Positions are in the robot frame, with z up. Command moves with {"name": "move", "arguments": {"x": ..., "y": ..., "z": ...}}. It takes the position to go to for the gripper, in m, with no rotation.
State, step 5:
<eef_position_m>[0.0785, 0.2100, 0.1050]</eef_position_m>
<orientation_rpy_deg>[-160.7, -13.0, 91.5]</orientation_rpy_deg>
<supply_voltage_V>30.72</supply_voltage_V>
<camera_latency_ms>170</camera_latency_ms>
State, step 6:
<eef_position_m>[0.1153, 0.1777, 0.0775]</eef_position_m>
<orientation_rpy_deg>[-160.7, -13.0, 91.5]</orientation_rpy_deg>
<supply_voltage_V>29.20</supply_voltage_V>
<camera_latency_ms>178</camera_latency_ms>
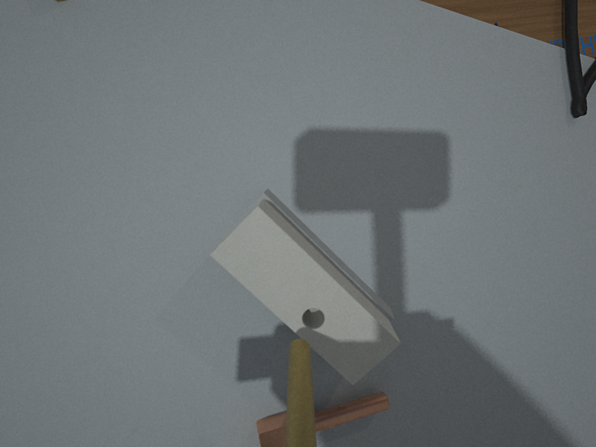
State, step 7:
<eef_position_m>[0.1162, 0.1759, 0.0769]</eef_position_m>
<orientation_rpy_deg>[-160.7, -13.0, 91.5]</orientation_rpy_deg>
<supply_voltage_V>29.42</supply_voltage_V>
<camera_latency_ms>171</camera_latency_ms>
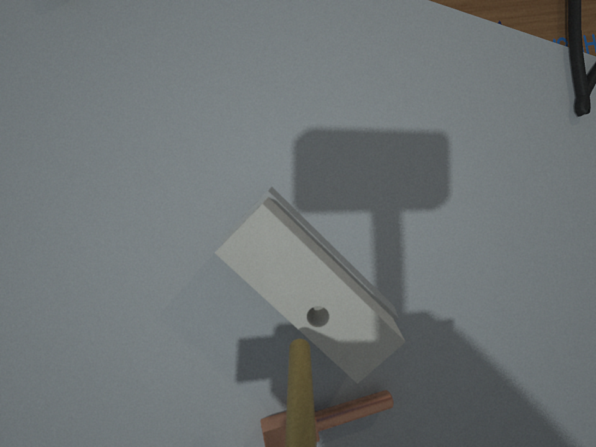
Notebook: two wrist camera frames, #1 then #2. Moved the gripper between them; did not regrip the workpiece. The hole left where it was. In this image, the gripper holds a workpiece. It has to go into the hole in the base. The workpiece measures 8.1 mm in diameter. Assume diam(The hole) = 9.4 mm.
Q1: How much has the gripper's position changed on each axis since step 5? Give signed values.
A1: [0.0377, -0.0341, -0.0281]
